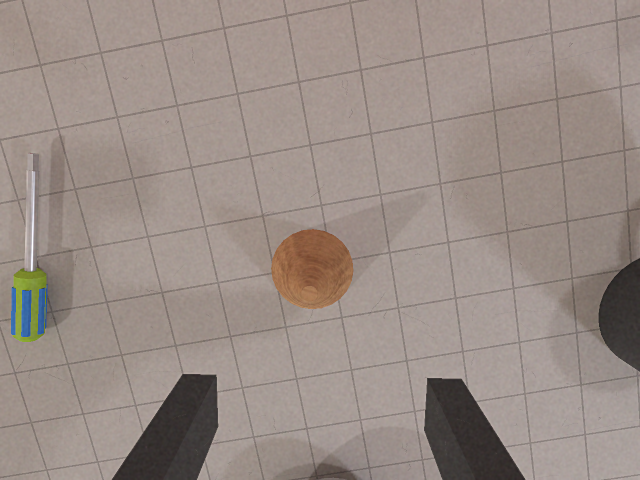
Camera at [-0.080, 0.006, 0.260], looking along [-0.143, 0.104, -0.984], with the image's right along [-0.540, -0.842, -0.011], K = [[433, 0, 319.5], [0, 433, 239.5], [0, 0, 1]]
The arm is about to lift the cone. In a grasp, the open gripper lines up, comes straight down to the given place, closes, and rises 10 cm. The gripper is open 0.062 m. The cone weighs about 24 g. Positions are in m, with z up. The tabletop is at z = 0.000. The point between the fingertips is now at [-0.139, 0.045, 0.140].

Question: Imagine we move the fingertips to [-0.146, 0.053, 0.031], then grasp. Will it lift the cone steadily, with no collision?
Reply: No

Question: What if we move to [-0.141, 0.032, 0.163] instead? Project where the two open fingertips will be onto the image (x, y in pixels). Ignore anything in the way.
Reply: [244, 429] and [496, 434]

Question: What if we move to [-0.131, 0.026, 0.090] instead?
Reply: [273, 294] and [425, 296]
